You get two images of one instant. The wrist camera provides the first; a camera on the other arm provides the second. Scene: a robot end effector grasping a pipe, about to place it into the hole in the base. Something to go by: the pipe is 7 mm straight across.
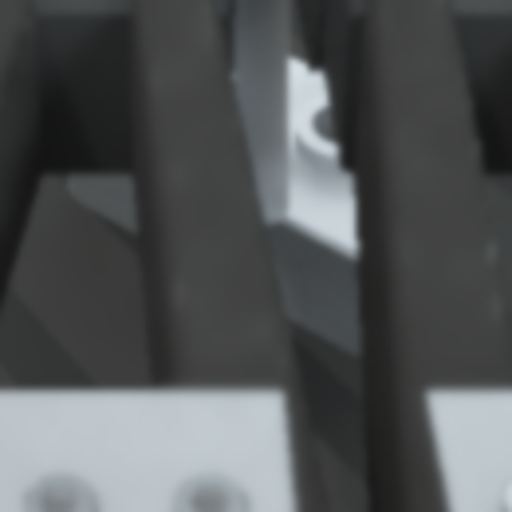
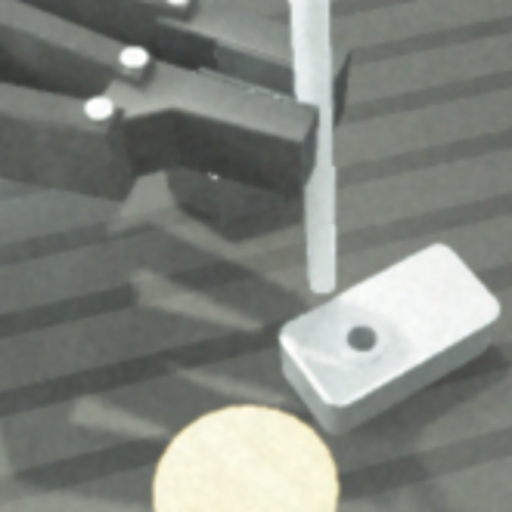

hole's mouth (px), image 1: (341, 124)
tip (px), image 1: (263, 202)
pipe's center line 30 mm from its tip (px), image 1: (260, 33)
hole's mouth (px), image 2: (362, 338)
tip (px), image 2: (322, 283)
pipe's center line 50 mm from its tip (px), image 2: (316, 137)
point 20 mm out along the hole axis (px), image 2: (366, 294)
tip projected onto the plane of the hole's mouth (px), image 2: (322, 285)
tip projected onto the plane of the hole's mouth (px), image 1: (263, 208)
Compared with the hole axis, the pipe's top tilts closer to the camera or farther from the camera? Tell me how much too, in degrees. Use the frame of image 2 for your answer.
farther, 3°
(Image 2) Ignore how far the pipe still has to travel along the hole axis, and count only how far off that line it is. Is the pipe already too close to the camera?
No
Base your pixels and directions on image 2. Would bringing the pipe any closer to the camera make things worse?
No
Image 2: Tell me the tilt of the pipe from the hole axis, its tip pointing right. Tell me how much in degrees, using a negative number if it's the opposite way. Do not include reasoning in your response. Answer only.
3
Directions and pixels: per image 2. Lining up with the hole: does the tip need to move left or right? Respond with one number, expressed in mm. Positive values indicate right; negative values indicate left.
11.2
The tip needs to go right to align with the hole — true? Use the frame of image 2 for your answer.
yes
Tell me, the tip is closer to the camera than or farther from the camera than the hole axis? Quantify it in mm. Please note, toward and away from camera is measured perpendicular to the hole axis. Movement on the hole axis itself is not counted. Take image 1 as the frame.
closer, 17.0 mm
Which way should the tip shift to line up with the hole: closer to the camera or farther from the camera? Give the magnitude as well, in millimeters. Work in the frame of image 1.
farther, 17.0 mm
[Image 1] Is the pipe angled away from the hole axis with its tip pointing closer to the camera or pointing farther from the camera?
farther
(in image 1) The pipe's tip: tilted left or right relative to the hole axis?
right
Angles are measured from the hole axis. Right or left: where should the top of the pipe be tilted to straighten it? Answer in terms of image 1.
right
